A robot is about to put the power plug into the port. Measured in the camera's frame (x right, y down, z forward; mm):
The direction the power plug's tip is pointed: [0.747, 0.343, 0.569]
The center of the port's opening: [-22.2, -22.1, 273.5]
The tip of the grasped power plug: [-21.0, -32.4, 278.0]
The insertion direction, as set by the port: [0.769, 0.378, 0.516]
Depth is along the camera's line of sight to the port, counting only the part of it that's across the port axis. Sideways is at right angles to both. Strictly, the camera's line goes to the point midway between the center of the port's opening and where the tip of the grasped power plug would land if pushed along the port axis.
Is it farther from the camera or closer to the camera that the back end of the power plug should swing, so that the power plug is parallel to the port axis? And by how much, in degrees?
4° farther

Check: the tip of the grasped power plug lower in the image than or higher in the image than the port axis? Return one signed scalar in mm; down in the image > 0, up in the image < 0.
-9

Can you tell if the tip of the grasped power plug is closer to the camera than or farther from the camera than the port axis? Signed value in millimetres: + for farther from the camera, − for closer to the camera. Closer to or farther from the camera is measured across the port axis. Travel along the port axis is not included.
6

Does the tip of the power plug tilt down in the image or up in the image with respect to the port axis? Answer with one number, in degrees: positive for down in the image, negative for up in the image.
-1
